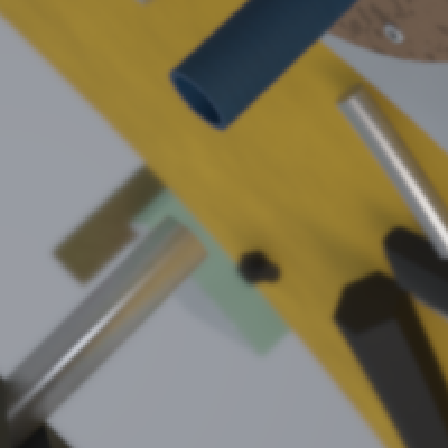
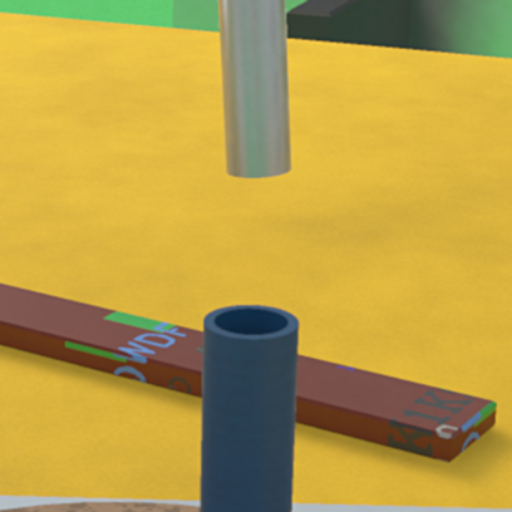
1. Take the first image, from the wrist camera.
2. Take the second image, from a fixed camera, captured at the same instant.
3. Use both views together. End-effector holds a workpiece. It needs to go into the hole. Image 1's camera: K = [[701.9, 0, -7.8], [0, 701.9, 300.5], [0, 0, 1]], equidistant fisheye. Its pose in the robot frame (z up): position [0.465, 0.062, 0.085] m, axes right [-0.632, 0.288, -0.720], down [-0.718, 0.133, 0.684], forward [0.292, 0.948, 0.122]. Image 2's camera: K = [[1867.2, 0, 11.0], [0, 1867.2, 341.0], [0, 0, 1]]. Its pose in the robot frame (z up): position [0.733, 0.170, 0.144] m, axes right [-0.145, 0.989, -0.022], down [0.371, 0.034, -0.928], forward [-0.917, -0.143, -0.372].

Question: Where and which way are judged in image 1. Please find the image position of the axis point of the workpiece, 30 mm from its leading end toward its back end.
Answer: (47, 378)
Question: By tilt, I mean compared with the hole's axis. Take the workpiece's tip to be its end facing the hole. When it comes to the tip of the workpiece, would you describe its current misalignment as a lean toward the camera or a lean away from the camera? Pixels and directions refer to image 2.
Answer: Toward
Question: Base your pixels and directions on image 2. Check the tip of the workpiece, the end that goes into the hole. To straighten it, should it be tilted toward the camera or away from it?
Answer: Away from it
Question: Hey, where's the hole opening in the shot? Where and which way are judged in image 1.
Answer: (197, 101)
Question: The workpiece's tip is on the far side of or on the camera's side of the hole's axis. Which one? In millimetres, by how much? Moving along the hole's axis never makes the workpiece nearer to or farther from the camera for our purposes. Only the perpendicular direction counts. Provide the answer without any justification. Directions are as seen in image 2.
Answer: far side, 14.2 mm
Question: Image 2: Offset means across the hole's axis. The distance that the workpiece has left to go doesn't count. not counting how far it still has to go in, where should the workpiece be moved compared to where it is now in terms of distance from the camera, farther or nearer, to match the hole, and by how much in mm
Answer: nearer, 14.2 mm
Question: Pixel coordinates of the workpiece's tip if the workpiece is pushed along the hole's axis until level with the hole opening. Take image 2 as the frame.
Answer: (255, 285)
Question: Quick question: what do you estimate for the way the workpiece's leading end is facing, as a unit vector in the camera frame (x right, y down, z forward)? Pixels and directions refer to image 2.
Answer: [0.08, 0.95, 0.31]
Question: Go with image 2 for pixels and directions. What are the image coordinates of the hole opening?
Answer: (251, 321)
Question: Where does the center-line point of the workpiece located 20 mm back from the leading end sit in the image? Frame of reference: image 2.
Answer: (252, 25)
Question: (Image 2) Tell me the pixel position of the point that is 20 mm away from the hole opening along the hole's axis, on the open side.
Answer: (255, 178)
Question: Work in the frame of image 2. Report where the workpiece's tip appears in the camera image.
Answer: (258, 170)
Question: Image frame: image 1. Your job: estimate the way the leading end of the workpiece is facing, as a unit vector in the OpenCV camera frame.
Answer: [0.70, -0.71, -0.04]
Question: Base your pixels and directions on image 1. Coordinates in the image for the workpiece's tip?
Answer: (186, 236)
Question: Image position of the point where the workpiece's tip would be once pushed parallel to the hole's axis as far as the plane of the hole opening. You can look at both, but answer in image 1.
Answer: (262, 161)
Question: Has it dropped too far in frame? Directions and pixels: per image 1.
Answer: Yes
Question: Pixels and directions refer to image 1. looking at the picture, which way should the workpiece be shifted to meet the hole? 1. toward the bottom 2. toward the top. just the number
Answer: 2
